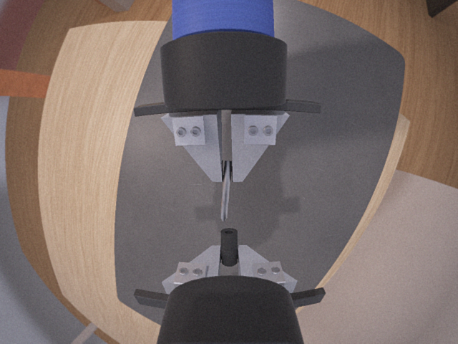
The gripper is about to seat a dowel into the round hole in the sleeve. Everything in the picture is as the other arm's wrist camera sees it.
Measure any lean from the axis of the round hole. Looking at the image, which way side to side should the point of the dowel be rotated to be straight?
Right

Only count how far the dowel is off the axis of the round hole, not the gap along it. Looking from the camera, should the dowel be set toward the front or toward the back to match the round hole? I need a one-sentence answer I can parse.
It should be set toward the front.

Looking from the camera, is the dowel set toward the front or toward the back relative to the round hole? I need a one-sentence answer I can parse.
It is set toward the back.

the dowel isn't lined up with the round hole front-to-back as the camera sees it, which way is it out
back, away from the camera

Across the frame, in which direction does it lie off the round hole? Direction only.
left
